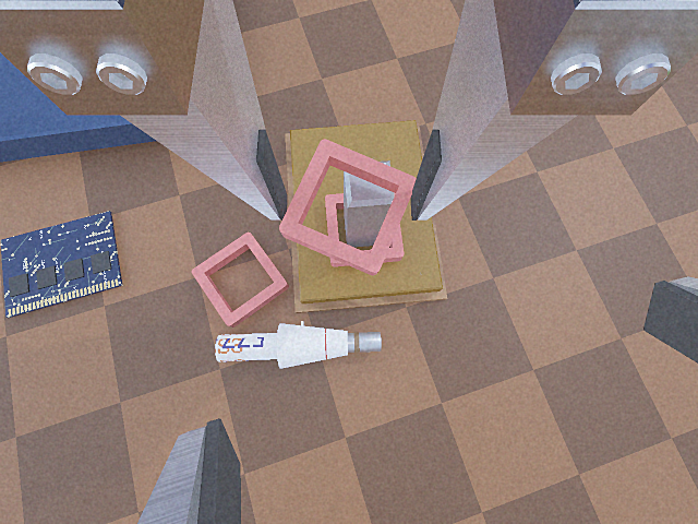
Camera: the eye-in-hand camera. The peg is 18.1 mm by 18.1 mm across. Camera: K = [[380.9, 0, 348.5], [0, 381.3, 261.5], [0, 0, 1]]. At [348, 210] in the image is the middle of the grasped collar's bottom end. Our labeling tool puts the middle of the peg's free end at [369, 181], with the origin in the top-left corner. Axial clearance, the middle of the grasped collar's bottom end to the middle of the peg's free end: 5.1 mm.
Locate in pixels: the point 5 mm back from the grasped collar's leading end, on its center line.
[349, 206]
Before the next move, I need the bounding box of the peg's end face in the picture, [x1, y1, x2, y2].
[348, 162, 390, 200]
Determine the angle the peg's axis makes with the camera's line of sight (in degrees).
27
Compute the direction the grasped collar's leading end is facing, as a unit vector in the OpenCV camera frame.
[-0.03, 0.16, 0.99]
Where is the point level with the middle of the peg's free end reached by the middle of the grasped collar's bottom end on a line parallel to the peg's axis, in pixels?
[348, 216]
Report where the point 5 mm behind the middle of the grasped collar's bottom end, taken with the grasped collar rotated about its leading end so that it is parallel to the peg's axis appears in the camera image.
[348, 205]
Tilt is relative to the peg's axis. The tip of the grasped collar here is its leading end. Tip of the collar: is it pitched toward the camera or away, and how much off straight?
Away, 6°
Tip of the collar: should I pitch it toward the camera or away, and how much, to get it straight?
Toward, 6°
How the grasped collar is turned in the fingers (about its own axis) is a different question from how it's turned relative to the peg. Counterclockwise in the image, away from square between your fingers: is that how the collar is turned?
No
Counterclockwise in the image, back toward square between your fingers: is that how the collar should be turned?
Yes
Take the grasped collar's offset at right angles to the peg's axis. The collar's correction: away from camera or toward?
Away from the camera.
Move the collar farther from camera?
Yes
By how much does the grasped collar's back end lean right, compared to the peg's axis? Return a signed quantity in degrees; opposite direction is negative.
2
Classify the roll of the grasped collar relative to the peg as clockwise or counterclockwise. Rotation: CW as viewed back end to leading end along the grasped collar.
clockwise
